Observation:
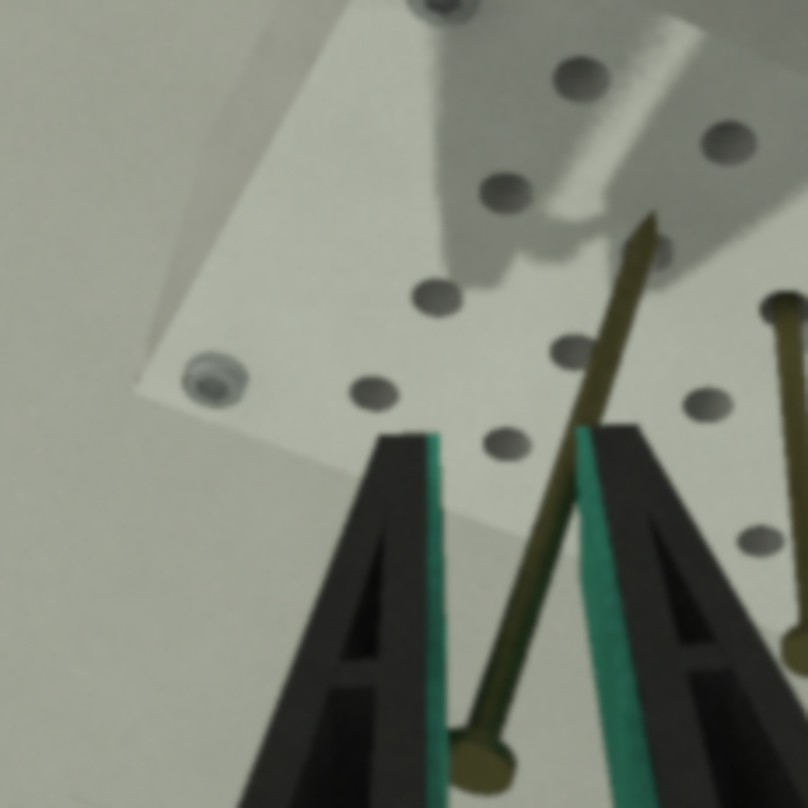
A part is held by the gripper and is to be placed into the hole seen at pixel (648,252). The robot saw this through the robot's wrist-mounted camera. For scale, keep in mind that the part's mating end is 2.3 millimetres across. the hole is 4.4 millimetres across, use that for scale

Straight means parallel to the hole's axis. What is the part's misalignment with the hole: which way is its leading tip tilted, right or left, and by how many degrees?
Right, 13 degrees

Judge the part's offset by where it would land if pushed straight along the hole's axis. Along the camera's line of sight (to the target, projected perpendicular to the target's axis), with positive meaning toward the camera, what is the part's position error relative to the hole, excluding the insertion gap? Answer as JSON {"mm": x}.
{"mm": 4}

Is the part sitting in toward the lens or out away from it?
in

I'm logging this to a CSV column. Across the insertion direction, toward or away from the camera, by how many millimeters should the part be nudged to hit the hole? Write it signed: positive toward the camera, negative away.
-4
